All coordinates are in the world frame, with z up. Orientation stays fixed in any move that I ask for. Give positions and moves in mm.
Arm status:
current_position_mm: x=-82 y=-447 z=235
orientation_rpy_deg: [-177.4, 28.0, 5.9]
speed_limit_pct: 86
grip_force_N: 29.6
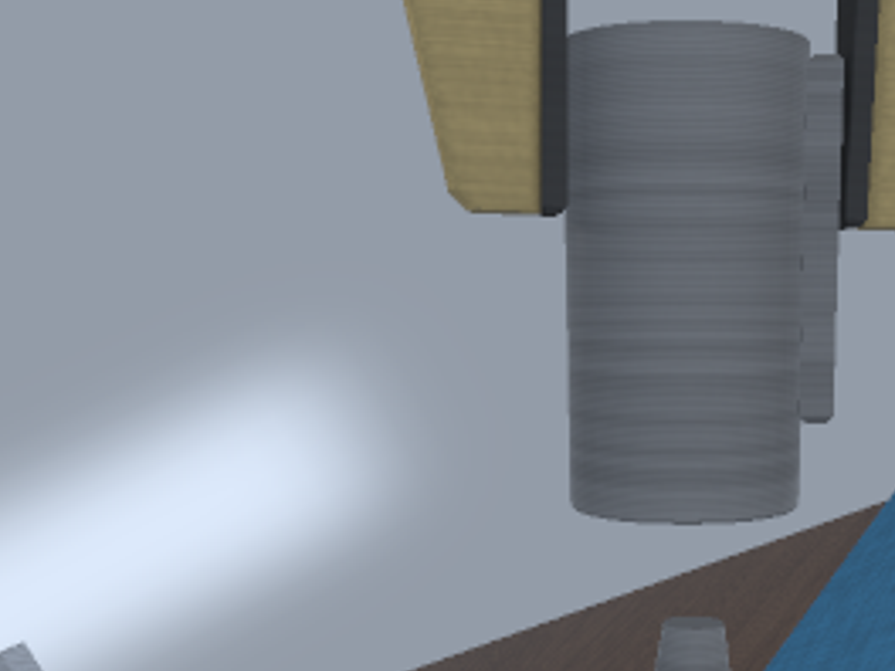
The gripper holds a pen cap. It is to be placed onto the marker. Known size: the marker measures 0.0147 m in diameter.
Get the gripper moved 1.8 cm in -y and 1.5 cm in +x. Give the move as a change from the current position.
x=15 y=-18 z=0
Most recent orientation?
[-177.4, 28.0, 5.9]
